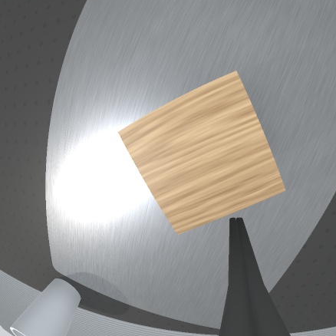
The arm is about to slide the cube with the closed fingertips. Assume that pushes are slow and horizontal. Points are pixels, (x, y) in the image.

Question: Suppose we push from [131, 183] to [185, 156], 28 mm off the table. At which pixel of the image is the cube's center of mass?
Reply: [206, 147]

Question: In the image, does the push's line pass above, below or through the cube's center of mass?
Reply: Through it

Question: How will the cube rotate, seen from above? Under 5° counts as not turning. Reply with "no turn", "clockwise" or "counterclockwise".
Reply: no turn
